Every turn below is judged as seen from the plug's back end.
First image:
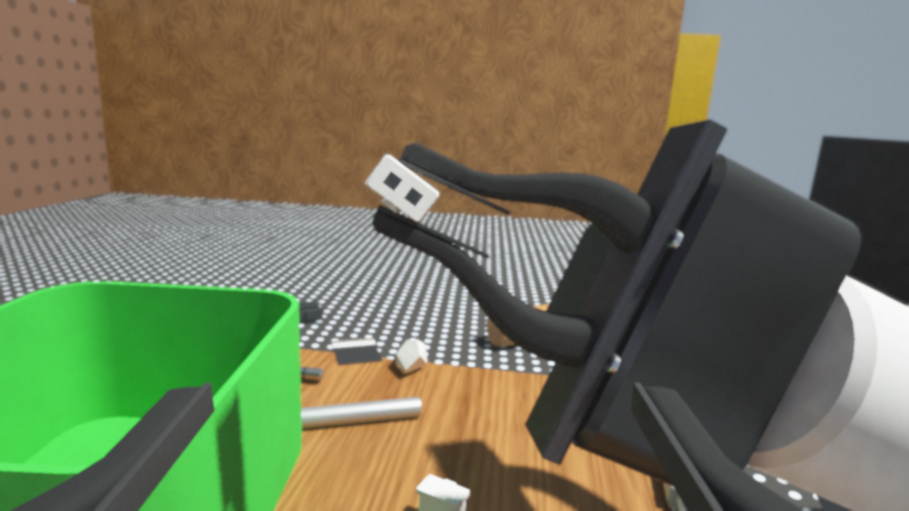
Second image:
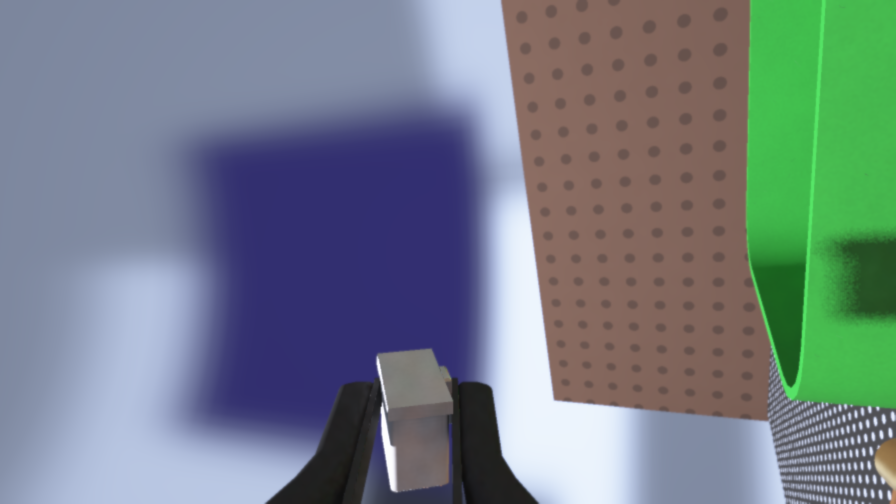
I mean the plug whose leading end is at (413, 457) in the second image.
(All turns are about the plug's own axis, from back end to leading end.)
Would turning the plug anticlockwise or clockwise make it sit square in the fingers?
clockwise
